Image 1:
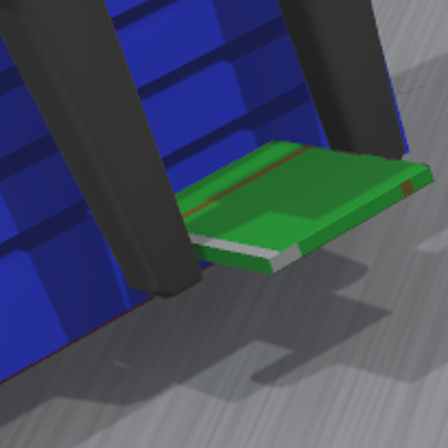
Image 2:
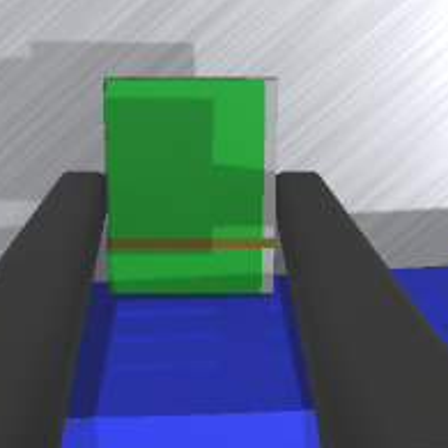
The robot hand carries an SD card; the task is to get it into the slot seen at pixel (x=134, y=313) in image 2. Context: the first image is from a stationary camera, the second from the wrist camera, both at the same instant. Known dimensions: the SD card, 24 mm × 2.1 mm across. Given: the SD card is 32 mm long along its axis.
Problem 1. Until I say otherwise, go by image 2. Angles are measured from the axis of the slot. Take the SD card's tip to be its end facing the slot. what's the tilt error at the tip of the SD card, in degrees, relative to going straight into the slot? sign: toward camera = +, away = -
-4.2°
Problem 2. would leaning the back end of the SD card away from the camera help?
yes
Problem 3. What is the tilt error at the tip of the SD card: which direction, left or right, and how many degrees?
Left, 2.8°
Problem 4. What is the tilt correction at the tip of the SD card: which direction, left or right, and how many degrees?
Right, 2.8°
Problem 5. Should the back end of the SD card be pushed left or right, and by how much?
Left, 2.8°
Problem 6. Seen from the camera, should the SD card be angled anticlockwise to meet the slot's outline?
No
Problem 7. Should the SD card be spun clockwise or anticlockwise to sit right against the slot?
clockwise
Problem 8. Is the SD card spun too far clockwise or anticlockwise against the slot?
anticlockwise
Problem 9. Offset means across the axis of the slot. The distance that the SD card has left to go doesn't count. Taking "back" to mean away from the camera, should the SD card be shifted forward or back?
forward
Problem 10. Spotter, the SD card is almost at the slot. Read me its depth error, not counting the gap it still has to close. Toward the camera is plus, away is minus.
-3.2 mm
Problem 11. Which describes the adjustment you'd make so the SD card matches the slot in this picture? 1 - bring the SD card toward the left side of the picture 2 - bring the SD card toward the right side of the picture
1
